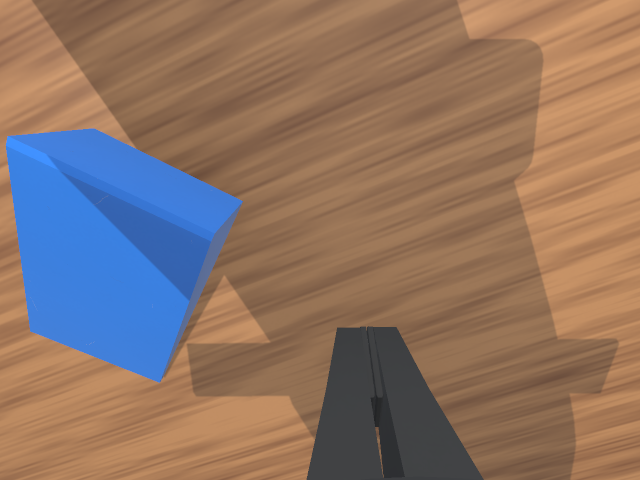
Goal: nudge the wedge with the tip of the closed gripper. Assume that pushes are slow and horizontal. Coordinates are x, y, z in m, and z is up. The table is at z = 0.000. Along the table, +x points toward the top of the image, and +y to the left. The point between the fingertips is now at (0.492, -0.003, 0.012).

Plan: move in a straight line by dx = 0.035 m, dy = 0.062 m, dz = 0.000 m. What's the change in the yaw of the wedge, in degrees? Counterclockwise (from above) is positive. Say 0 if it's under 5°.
32

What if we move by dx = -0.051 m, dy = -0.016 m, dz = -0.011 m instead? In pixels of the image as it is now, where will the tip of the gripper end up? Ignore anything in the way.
(400, 444)

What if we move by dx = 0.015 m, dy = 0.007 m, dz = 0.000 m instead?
(342, 292)
